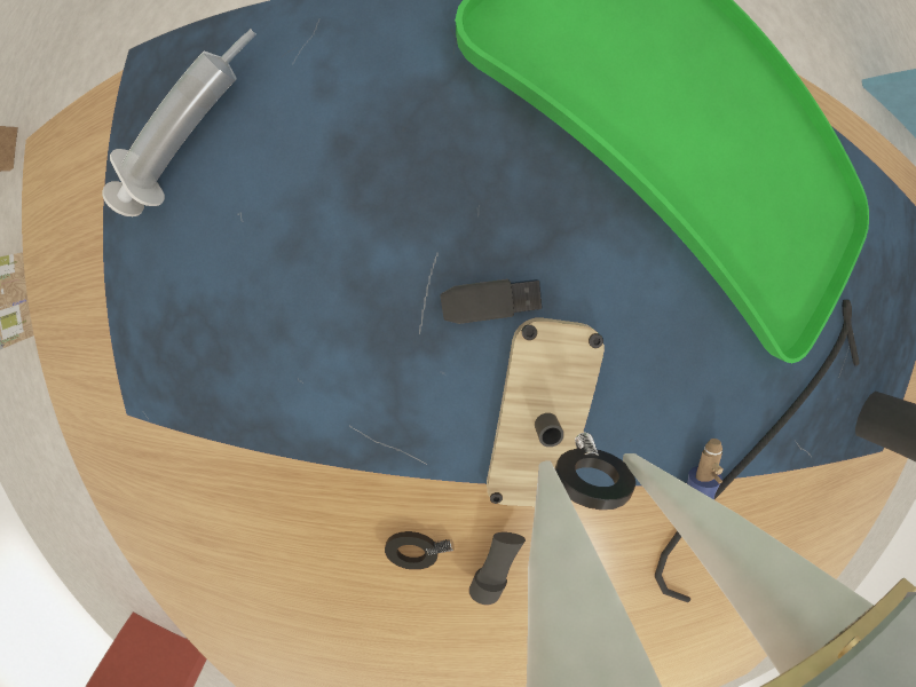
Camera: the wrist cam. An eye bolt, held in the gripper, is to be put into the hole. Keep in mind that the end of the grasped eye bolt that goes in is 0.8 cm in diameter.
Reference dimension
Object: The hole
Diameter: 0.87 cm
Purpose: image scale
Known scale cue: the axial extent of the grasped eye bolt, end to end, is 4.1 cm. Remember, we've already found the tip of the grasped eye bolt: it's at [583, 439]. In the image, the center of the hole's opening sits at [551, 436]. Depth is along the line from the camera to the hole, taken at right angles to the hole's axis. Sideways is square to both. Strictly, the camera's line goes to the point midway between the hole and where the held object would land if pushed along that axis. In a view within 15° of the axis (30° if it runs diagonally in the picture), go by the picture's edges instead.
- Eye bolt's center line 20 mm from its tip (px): [592, 467]
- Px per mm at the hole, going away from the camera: 1.9
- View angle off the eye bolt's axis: 36°
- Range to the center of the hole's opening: 16.3 cm
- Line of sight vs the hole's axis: 34°
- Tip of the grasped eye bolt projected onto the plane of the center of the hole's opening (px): [580, 434]
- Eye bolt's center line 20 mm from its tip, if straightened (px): [597, 465]
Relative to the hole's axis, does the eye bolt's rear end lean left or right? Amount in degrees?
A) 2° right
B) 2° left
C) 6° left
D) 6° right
C
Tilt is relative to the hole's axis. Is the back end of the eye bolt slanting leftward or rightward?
It slants leftward.
